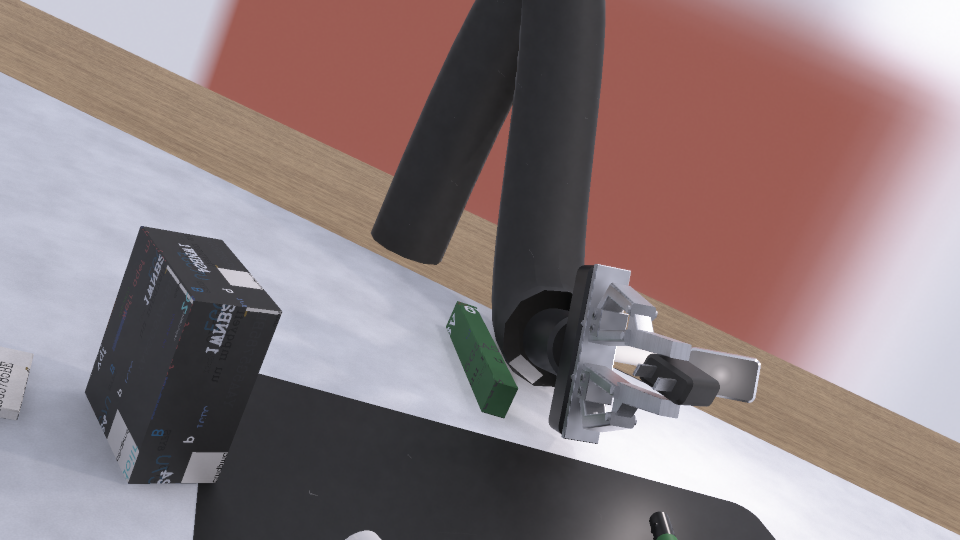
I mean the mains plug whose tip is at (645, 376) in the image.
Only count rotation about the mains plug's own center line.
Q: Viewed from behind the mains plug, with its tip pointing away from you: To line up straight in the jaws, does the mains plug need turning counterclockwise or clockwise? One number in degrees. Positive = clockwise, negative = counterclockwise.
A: 20
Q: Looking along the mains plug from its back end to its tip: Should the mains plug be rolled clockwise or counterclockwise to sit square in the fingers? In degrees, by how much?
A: 20 degrees clockwise
